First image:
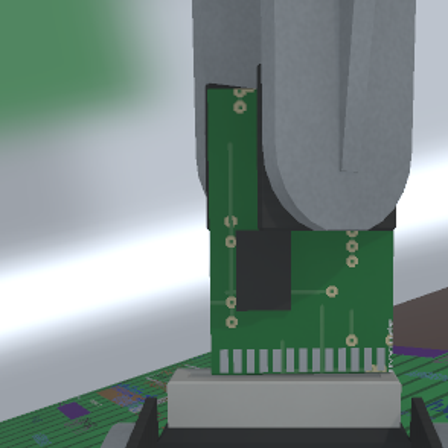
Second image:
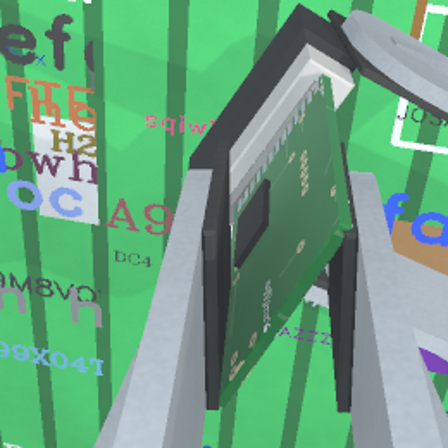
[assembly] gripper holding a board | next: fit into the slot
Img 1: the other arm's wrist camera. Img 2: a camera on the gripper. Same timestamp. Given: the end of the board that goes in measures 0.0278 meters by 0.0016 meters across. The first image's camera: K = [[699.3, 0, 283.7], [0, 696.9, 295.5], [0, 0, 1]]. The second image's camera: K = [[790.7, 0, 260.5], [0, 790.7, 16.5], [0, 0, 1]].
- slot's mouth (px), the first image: [284, 374]
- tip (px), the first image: [301, 373]
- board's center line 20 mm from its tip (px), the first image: [301, 243]
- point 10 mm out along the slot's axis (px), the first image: [284, 310]
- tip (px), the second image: [281, 143]
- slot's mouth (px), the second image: [271, 155]
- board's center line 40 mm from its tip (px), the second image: [279, 304]
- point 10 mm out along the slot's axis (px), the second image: [273, 188]
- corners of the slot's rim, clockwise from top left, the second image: [314, 81], [331, 91], [231, 225], [215, 216]
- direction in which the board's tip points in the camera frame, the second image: [0.03, -0.30, 0.95]
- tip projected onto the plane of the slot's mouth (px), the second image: [281, 143]
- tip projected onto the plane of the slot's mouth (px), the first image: [301, 374]
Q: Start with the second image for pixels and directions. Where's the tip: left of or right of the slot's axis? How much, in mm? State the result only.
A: right, 1.7 mm
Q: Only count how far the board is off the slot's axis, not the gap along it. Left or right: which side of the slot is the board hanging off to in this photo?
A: right
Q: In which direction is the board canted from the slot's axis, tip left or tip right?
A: right
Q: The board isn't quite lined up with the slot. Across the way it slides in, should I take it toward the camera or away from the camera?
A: away
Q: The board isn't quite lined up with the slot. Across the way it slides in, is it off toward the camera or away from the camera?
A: toward
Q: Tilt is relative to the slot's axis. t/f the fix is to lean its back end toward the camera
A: false
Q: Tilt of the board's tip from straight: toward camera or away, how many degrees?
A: Away, 2°
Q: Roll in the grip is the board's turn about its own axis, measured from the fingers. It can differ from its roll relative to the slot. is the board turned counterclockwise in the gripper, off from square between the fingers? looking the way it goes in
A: no
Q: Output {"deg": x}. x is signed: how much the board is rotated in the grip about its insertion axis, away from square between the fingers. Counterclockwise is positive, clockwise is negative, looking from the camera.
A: {"deg": -30}
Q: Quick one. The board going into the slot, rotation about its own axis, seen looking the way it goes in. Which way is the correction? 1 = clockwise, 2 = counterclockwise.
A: 1
